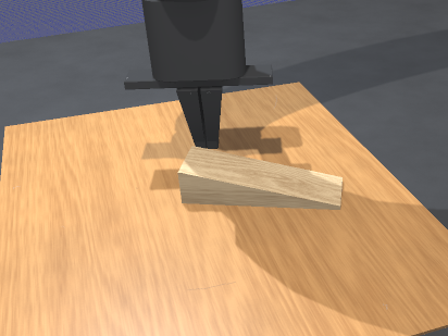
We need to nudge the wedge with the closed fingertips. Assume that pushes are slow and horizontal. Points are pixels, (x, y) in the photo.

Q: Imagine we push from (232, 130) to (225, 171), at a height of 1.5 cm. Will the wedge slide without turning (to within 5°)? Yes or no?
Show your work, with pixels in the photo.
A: In the photo, it goes mostly down.
The center of mass is at (243, 180). Projected to the push's height, it's at (243, 171).
The push's line passes left of the center of mass.
Pushing down, left of the center of mass, turns it counterclockwise.
Answer: No
